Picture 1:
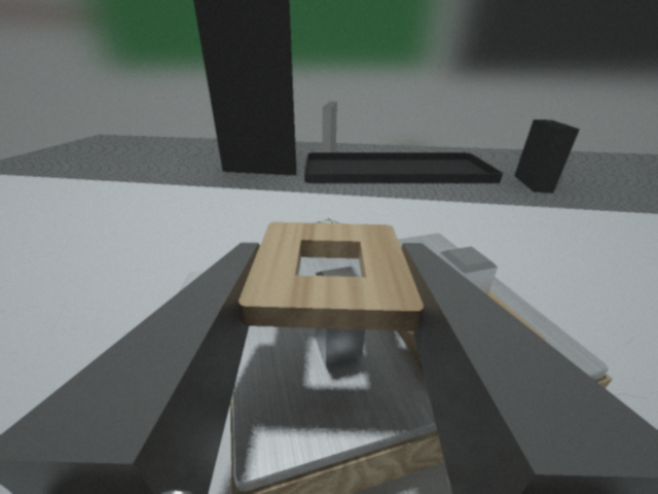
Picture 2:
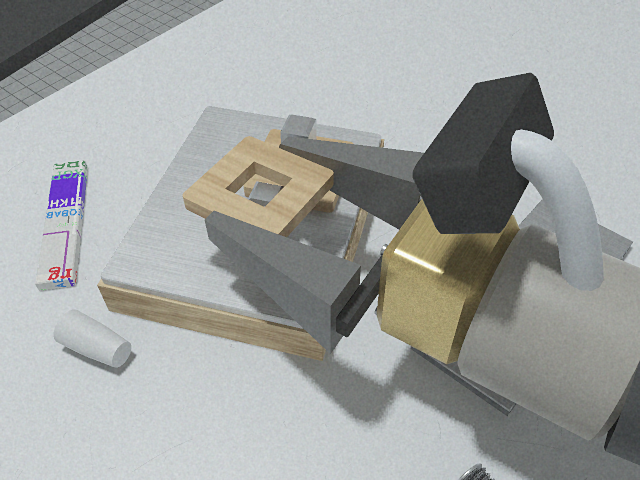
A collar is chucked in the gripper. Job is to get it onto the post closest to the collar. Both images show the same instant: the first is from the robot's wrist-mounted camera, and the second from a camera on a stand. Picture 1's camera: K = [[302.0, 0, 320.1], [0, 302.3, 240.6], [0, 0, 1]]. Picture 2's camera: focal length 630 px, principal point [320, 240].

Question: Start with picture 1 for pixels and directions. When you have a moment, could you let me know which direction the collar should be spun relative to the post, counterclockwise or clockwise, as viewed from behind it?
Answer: Counterclockwise

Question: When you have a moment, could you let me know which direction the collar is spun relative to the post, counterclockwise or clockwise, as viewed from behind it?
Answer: Clockwise

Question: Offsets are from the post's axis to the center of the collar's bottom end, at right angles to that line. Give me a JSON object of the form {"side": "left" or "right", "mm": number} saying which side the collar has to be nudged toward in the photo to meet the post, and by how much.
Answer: {"side": "right", "mm": 4.1}
